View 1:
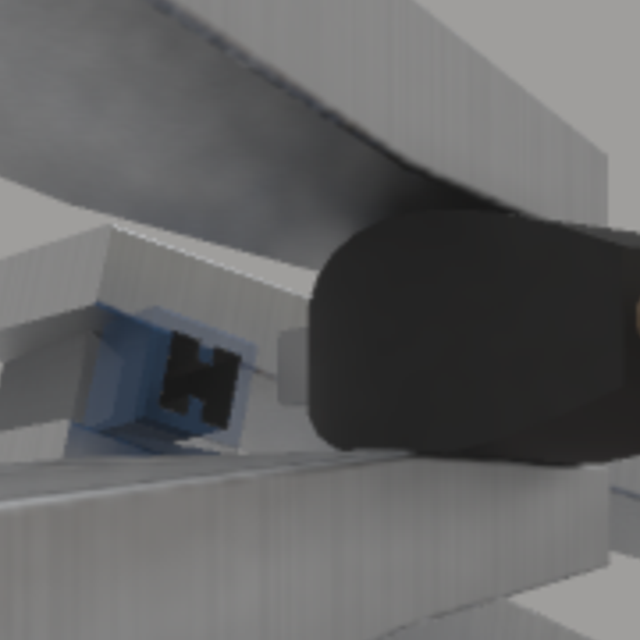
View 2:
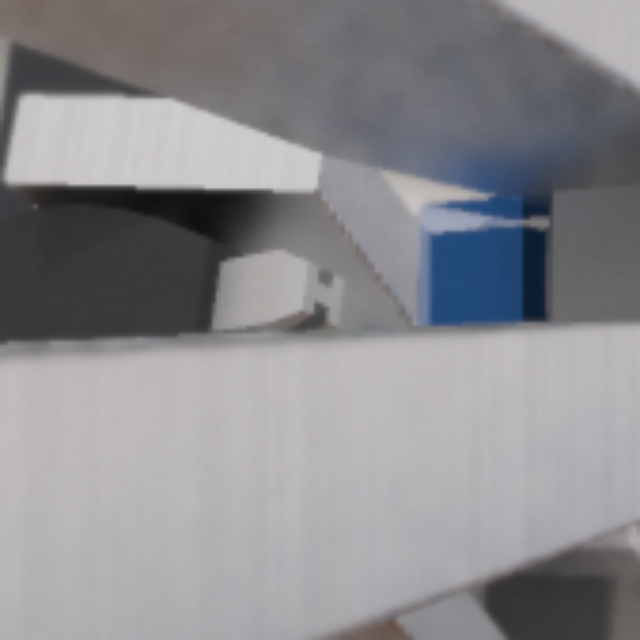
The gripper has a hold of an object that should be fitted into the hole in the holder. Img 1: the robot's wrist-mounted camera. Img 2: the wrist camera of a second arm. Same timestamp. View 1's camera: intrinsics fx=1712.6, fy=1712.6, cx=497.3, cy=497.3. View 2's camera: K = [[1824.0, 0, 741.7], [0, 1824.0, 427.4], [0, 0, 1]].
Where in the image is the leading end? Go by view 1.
(297, 372)
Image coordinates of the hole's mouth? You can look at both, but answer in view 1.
(200, 380)
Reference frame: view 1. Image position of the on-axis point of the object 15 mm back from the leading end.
(455, 350)
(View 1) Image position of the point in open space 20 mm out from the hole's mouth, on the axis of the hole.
(397, 321)
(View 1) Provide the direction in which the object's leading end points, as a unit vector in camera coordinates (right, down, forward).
[-0.63, 0.02, 0.78]
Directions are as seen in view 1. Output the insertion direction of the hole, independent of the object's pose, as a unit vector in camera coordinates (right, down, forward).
[-0.65, 0.10, 0.76]
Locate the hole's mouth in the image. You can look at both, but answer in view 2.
(460, 283)
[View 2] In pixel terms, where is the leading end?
(323, 294)
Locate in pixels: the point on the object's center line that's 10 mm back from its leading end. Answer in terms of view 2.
(195, 318)
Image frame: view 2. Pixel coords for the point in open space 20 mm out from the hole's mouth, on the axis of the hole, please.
(196, 299)
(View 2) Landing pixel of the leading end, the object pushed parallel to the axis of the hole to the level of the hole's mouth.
(441, 287)
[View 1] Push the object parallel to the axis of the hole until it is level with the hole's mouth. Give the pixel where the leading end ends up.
(220, 394)
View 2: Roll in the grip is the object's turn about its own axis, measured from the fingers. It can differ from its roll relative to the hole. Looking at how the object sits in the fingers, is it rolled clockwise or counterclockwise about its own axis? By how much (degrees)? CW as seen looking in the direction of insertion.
0 degrees
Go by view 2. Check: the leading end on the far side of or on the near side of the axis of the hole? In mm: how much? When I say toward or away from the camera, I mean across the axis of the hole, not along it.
1.6 mm to the near side
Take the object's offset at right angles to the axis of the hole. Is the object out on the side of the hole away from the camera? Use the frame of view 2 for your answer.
No
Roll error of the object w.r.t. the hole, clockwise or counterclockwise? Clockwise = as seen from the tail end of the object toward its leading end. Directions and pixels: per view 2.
counterclockwise
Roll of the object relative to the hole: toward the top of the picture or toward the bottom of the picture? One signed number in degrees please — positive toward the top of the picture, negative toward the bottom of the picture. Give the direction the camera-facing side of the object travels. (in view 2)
15
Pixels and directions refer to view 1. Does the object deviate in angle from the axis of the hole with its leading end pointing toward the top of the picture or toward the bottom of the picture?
up
